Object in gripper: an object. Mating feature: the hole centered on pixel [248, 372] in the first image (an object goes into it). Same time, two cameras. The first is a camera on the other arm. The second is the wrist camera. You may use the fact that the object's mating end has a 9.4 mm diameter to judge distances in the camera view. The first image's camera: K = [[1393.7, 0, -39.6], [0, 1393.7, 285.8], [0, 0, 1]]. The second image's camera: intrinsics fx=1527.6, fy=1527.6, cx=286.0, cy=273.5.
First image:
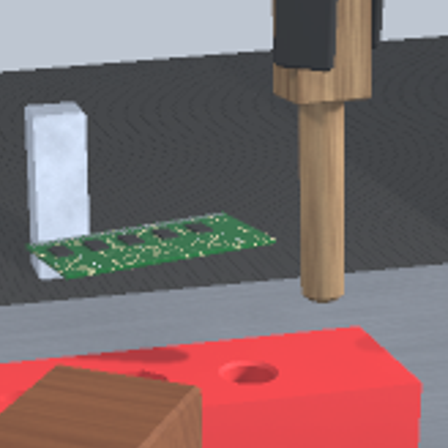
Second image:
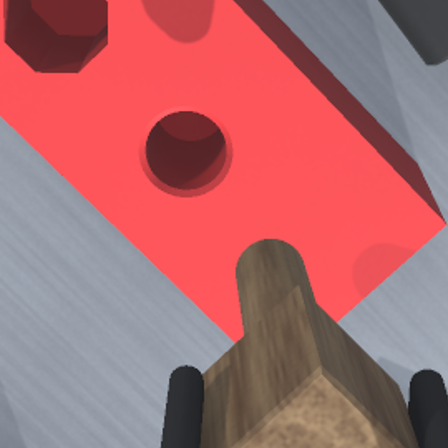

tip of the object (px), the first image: (323, 298)
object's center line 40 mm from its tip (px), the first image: (321, 121)
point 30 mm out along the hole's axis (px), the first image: (249, 246)
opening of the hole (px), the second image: (185, 152)
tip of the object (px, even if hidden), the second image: (269, 269)
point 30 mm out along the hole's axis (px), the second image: (179, 210)
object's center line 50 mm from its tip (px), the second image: (298, 398)
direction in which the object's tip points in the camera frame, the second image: [-0.07, -0.27, 0.96]
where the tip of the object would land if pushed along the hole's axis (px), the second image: (266, 234)
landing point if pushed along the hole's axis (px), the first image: (321, 364)

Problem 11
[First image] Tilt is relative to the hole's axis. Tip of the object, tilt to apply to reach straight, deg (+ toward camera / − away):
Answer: -3°

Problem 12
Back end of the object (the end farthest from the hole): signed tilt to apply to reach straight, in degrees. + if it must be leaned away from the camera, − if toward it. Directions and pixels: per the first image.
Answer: -3°

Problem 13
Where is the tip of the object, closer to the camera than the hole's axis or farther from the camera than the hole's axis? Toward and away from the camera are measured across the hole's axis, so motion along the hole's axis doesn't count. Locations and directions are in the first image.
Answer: farther

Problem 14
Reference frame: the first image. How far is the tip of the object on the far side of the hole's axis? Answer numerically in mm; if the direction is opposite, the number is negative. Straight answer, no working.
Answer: 6

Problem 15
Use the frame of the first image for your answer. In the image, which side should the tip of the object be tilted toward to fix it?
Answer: Left

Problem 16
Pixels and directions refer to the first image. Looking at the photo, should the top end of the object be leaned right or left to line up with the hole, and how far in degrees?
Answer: Right, 2°

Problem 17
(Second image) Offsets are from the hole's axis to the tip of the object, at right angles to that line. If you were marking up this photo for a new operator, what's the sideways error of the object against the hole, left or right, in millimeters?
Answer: Right, 12 mm

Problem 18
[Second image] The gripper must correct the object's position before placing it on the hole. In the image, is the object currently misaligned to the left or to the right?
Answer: To the right
